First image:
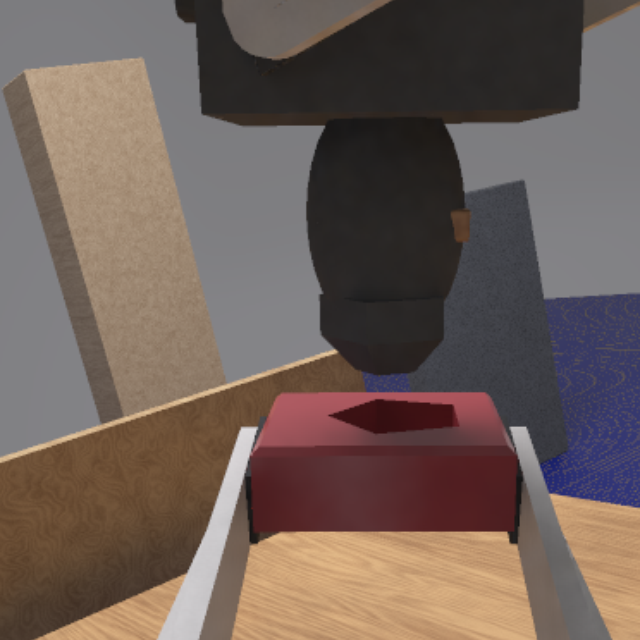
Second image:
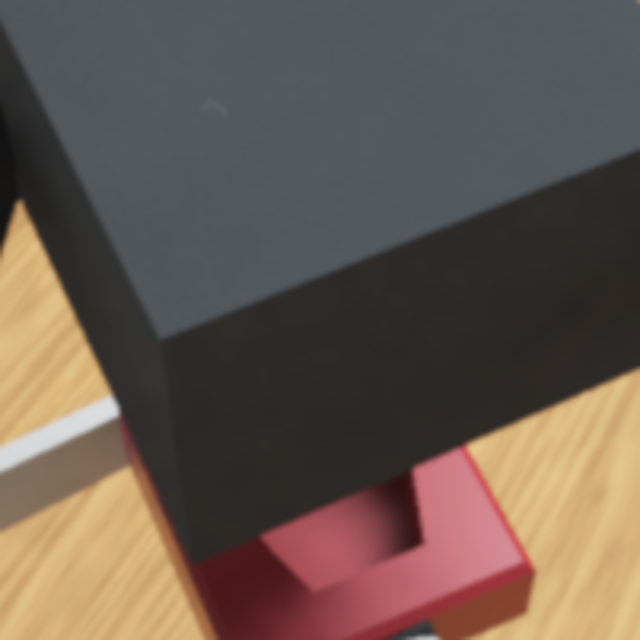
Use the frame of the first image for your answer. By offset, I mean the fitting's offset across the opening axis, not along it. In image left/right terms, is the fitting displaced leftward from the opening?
Yes

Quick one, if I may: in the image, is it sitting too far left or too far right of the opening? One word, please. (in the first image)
left

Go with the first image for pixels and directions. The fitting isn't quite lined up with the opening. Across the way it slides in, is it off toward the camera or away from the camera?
toward
